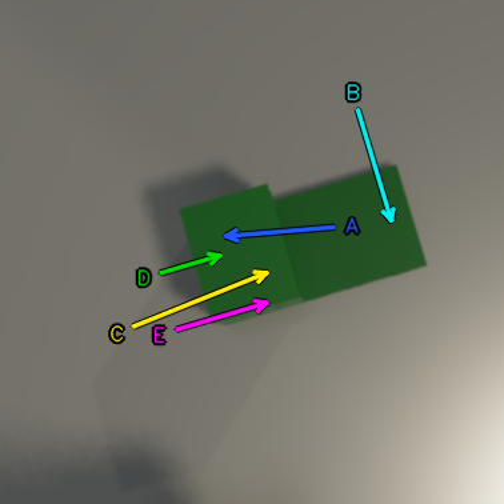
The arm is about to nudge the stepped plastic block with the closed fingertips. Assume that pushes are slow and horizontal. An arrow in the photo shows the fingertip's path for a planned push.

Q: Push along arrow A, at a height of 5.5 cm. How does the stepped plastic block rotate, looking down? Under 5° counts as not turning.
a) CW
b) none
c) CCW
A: c
